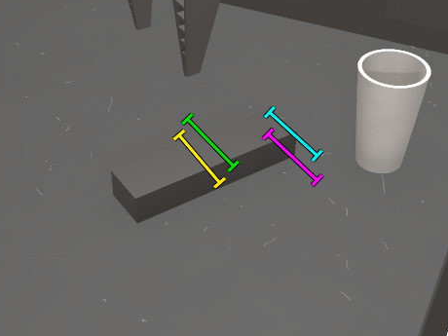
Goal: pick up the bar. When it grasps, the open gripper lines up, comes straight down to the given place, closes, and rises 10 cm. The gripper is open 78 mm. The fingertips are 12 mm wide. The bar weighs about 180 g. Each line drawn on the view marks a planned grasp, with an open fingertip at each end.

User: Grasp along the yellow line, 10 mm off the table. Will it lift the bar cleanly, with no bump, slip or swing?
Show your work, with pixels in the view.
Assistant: Open fingertips: (179, 135) and (219, 182)
Way in: clear.
The fingers overlap it by 19 mm from their tips.
Width at the pads: 42 mm
Once gripped, the pads press on it head-on.
Weight: about 180 g
Center of mass: (206, 162), 2 mm horizontally from the middle of where it's gripped
The pads can hold that.
Answer: Yes
